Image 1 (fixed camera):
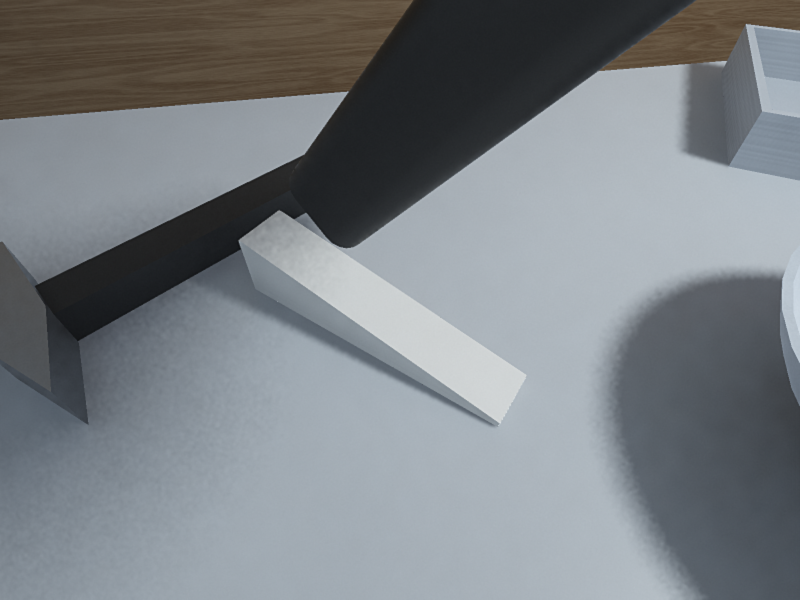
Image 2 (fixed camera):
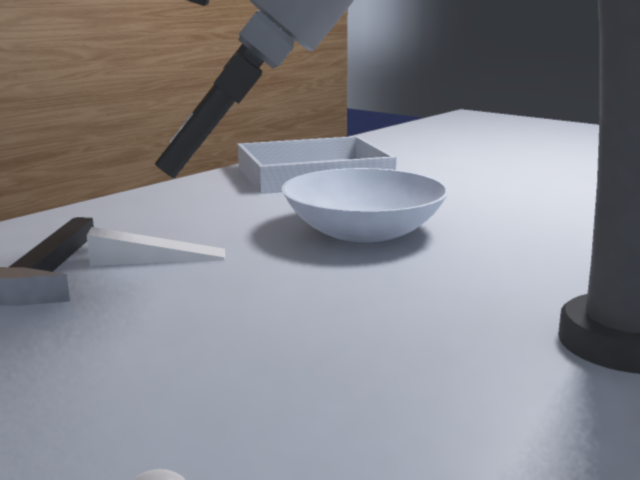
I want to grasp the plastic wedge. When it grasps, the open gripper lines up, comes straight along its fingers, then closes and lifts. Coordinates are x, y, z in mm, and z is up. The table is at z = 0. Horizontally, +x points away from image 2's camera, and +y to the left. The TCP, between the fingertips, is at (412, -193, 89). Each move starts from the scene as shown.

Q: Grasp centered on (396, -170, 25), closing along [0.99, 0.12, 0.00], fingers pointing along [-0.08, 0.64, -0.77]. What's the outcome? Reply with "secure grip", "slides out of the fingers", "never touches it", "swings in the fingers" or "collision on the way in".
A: never touches it

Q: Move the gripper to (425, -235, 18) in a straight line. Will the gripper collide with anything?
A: No

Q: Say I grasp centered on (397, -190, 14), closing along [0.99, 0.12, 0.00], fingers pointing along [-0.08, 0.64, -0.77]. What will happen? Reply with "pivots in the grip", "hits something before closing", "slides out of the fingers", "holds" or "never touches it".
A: holds
